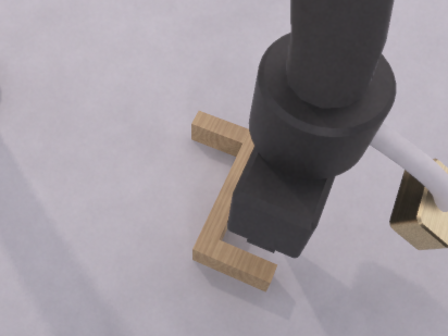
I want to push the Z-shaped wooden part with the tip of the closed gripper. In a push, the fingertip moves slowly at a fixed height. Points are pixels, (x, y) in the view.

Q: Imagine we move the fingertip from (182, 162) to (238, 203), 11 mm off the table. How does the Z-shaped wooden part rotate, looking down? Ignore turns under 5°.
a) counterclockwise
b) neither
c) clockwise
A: b

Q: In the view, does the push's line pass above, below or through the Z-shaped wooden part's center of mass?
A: Through it

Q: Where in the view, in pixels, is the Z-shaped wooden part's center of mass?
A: (230, 196)

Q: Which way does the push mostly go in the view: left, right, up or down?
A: right
